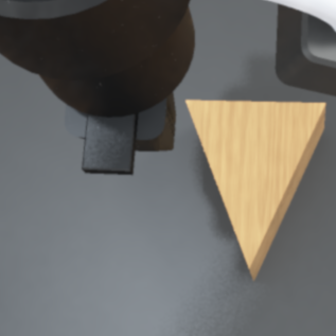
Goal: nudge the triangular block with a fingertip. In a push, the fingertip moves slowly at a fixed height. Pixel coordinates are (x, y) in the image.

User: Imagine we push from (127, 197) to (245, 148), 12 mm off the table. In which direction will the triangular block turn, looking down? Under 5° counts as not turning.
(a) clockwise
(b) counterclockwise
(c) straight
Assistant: a
